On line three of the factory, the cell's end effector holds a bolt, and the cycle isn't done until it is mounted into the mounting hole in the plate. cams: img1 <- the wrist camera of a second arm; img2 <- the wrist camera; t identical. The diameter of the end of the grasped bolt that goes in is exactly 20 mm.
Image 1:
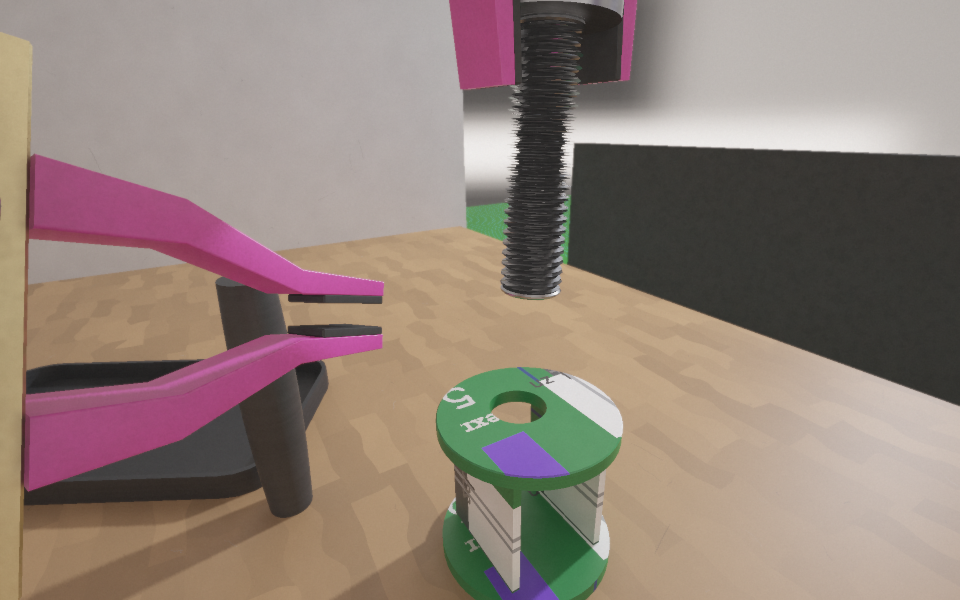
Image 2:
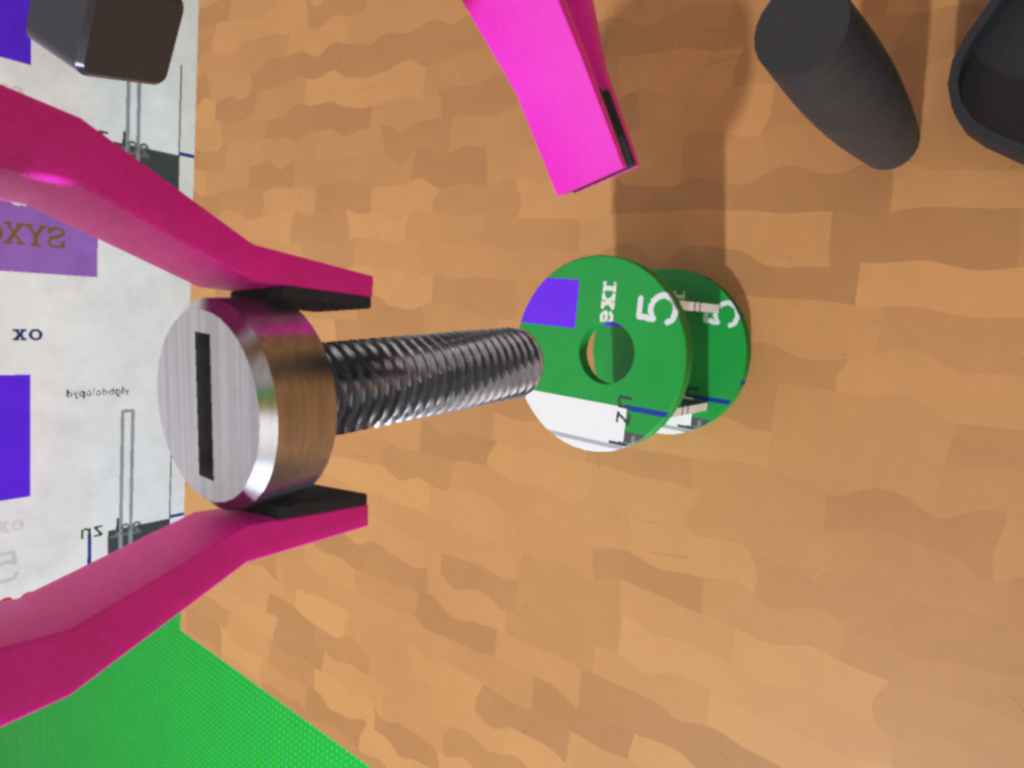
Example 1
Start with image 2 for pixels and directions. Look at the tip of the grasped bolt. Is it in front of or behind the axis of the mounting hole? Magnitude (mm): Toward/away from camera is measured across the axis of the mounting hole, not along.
Behind, 2.9 mm
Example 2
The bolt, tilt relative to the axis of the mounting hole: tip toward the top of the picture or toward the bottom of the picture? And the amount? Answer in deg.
Up, 4°
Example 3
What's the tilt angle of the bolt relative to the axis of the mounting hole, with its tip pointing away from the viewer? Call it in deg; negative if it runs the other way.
0
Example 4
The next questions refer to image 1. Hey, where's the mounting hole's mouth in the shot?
(517, 406)
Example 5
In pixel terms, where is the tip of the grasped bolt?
(529, 291)
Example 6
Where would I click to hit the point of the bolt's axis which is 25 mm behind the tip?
(535, 213)
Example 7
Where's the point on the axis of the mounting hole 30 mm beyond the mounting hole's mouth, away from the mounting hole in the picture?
(518, 330)
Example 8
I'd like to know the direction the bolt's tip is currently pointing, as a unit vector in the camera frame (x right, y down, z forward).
[-0.03, 0.95, 0.32]
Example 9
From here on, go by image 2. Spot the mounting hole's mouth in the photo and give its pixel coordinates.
(606, 352)
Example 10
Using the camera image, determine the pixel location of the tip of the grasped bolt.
(516, 362)
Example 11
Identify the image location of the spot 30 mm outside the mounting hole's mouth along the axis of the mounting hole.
(554, 354)
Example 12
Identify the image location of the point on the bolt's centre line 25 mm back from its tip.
(456, 370)
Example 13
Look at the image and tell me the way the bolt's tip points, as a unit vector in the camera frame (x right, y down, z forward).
[0.61, -0.11, 0.79]
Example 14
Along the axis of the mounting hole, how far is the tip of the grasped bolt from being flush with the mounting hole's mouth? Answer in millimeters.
44.4 mm
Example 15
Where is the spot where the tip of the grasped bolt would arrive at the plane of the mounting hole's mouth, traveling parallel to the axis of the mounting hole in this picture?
(598, 358)
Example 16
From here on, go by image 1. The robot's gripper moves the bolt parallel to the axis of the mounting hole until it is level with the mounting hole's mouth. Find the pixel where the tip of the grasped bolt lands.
(527, 407)
